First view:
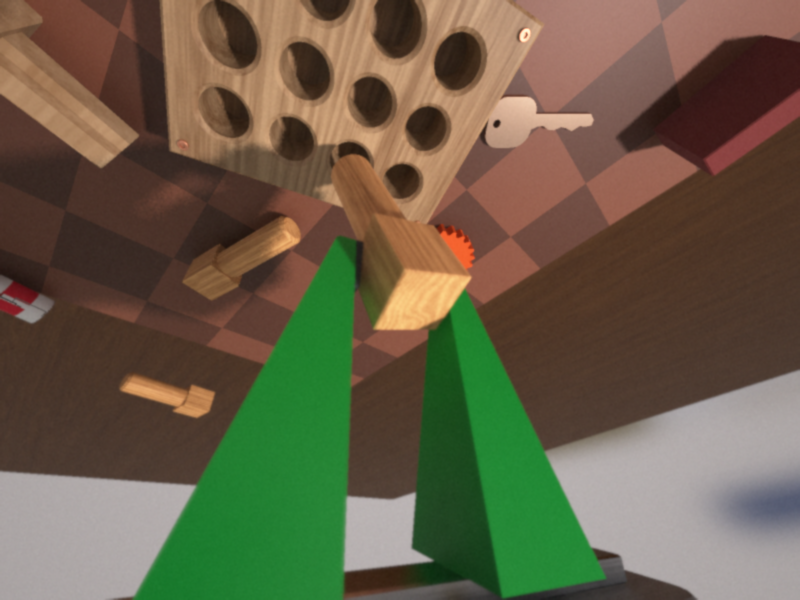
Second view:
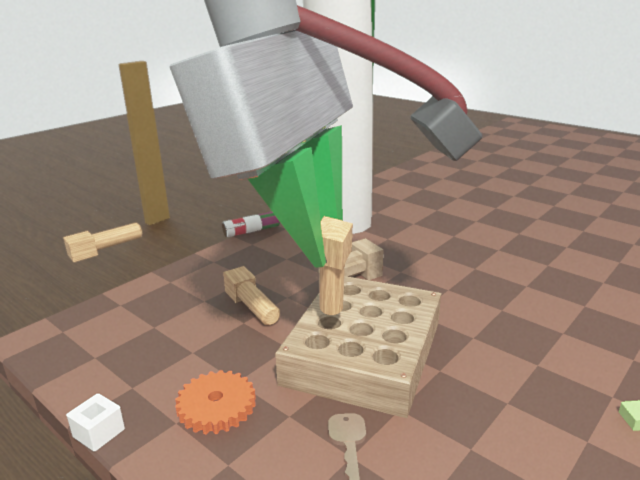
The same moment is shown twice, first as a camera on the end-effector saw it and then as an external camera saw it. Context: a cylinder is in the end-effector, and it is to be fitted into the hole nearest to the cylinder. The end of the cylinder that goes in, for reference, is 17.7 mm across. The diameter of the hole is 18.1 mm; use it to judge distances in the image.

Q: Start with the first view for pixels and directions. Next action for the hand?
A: Swing the cylinder's back end 14° left, pivoting on its tip. Shift the cylinder 1.5 mm to the far side. Then push it straight in.
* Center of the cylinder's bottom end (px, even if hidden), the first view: (351, 174)
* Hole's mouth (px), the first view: (350, 164)
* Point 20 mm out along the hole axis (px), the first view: (350, 186)
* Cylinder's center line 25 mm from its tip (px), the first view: (367, 204)
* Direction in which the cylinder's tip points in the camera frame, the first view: [-0.34, -0.70, 0.63]
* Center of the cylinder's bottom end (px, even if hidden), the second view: (331, 308)
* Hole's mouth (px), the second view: (329, 321)
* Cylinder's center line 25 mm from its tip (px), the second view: (331, 284)
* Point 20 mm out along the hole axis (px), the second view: (329, 299)
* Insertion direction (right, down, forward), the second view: [0.01, 0.90, 0.44]
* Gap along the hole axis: 12.3 mm
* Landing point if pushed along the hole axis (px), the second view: (331, 321)
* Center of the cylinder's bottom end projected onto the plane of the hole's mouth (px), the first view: (351, 160)

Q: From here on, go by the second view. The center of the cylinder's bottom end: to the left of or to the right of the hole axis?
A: Right

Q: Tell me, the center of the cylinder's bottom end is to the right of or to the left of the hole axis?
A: Right

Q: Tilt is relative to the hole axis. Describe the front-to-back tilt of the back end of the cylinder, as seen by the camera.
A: Leaning toward the camera

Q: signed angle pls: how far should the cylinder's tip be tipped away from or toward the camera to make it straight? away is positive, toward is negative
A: -14°
